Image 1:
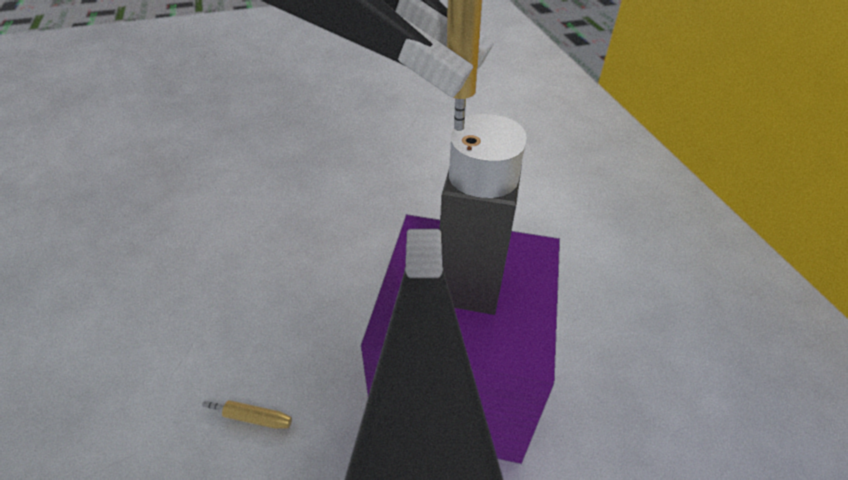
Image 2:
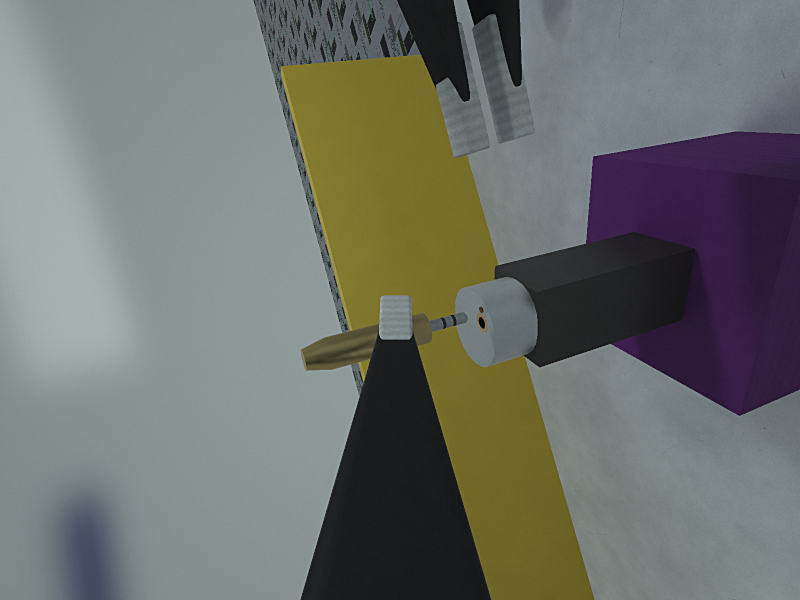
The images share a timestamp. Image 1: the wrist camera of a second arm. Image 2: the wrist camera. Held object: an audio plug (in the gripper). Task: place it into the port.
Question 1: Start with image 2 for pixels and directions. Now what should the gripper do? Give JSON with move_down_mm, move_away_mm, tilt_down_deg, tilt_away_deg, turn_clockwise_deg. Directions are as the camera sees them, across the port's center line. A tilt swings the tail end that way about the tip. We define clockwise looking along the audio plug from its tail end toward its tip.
{"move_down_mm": 3.2, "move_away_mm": 6.3, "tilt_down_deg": 1, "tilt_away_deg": 2, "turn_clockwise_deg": 0}
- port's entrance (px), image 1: (471, 140)
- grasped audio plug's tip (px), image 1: (459, 128)
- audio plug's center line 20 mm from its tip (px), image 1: (461, 72)
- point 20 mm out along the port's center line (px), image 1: (476, 88)
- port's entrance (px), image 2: (481, 322)
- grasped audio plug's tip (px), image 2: (465, 317)
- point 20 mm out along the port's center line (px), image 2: (426, 338)
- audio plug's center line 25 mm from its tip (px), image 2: (391, 336)
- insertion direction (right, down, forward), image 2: [0.92, -0.24, 0.30]
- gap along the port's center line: 8.1 mm
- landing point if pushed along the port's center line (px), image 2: (488, 310)
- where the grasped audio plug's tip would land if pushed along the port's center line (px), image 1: (457, 149)
